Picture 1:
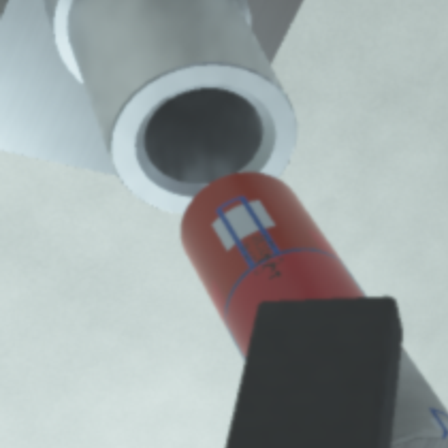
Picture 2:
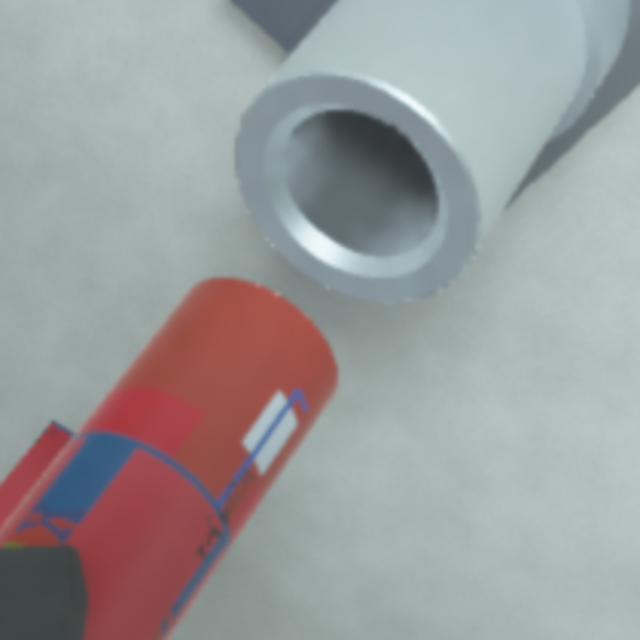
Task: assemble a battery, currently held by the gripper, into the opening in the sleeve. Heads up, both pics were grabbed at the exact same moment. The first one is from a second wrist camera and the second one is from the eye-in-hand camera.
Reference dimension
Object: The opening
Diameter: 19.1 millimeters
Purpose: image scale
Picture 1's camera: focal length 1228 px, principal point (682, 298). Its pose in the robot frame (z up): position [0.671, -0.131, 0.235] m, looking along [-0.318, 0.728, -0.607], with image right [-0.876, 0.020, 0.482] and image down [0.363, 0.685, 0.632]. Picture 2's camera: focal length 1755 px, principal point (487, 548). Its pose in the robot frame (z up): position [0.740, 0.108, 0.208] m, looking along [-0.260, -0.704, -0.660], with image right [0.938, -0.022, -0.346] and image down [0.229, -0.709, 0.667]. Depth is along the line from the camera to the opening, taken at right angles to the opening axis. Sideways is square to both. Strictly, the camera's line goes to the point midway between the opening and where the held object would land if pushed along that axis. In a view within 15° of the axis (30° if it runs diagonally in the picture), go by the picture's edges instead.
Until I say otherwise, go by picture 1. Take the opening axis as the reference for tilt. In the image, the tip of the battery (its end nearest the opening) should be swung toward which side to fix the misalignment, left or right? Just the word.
right
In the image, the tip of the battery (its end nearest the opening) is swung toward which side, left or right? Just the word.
left
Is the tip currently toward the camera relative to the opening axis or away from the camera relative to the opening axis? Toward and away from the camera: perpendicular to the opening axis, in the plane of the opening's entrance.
Toward
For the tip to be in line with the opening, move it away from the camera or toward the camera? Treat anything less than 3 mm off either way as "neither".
neither
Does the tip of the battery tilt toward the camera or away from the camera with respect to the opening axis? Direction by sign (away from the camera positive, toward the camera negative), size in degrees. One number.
+6.0
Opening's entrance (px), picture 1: (207, 142)
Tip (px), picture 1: (241, 224)
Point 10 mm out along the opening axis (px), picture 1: (222, 176)
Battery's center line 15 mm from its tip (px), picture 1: (273, 275)
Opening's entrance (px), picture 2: (354, 193)
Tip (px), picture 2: (261, 343)
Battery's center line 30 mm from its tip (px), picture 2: (108, 553)
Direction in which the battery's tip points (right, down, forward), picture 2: [0.41, -0.72, 0.56]
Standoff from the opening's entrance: 2.55 cm
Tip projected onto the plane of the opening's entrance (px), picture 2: (358, 211)
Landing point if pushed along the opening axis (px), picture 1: (201, 132)
